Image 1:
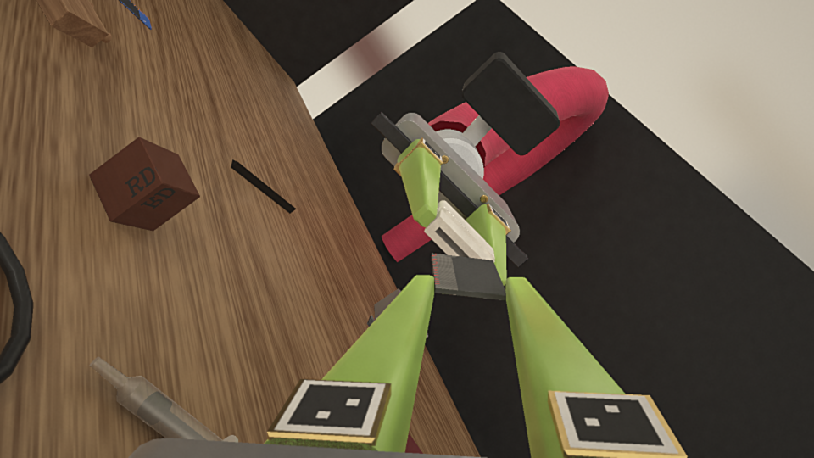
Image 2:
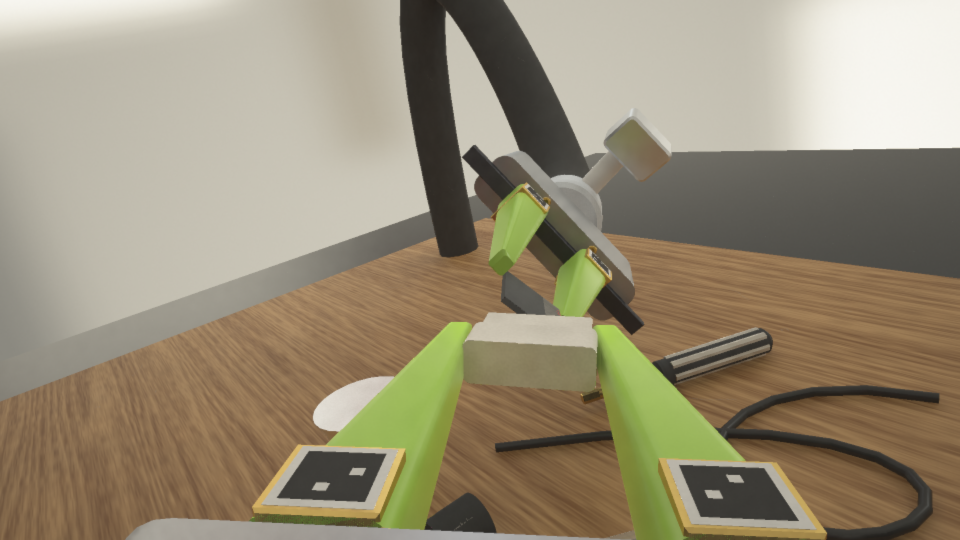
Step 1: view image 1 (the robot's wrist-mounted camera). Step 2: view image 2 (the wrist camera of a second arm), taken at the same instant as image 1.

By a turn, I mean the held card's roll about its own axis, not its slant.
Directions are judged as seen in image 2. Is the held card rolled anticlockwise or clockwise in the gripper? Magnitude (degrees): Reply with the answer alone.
8.3° anticlockwise
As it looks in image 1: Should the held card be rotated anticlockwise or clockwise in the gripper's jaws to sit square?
Anticlockwise
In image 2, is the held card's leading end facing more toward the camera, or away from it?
Toward
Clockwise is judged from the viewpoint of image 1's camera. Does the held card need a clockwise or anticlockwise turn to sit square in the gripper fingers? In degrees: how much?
8.3° anticlockwise
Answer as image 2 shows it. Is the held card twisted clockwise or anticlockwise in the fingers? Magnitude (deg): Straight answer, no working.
8.3° anticlockwise
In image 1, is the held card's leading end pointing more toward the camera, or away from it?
Away
